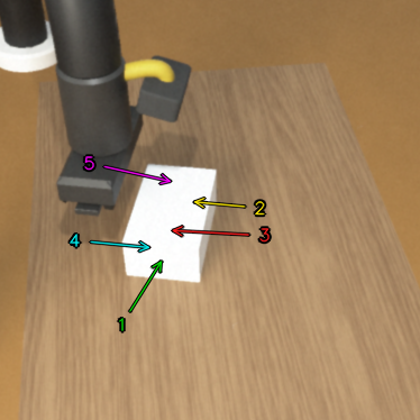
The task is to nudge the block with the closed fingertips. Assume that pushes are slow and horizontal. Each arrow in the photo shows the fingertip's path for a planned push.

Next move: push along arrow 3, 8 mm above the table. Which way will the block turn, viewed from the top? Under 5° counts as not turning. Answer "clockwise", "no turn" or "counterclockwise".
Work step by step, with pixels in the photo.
The push goes from [248, 234] to [173, 230].
In the photo, it goes mostly left.
The center of mass is at [172, 220]. Projected to the push's height, it's at [173, 230].
The push's line passes through the center of mass.
Pushing left, through the center of mass, slides it with almost no turn.
Answer: no turn
